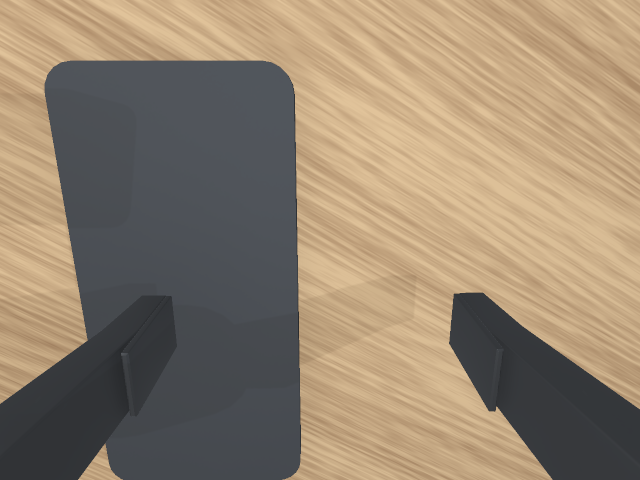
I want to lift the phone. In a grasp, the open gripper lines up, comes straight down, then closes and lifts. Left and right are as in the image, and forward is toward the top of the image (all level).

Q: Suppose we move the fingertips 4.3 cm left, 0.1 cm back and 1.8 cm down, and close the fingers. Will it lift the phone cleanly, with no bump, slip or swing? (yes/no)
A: yes
